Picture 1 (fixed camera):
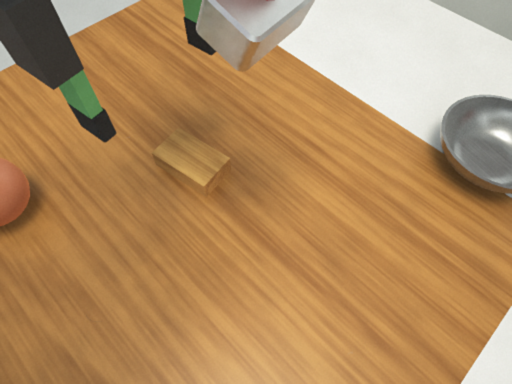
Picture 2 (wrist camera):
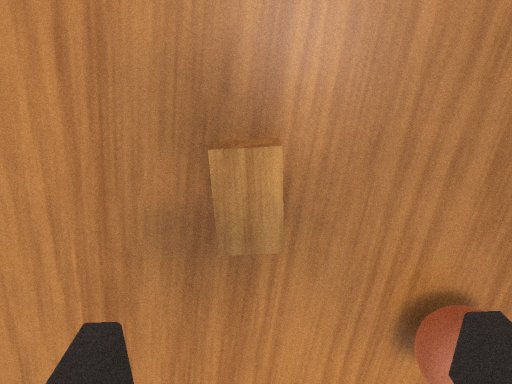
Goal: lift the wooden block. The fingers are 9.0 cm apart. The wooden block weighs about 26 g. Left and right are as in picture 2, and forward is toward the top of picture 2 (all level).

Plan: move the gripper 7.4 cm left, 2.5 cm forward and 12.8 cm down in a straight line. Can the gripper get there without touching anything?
No.
